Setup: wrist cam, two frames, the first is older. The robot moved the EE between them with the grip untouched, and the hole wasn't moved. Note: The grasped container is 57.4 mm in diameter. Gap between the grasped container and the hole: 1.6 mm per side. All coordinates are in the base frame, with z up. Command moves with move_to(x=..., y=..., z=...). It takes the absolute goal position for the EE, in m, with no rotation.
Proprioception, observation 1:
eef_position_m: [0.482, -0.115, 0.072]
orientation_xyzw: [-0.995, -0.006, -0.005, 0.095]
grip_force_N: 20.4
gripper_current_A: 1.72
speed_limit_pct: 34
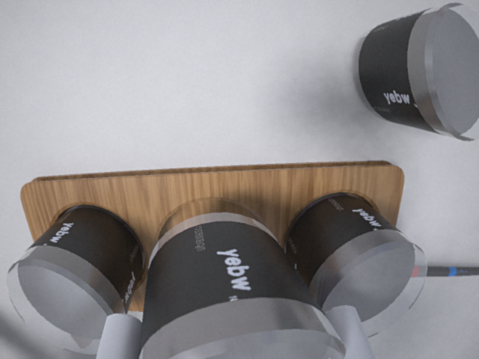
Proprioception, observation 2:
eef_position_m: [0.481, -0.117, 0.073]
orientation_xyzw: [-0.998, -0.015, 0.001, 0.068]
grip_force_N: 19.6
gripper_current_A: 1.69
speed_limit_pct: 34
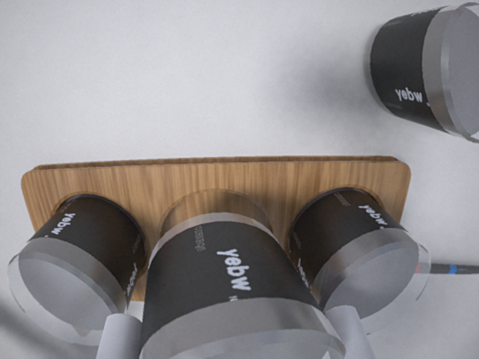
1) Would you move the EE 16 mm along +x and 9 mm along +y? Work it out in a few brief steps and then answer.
Now at [0.481, -0.117, 0.073]
Move by [0.016, 0.009, 0.000]
x: 0.481 + 0.016 = 0.497
y: -0.117 + 0.009 = -0.108
z: 0.073 + 0.000 = 0.073
Answer: move_to(x=0.497, y=-0.108, z=0.073)

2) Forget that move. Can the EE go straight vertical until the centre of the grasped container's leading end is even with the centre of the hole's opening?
move_to(x=0.481, y=-0.117, z=0.044)
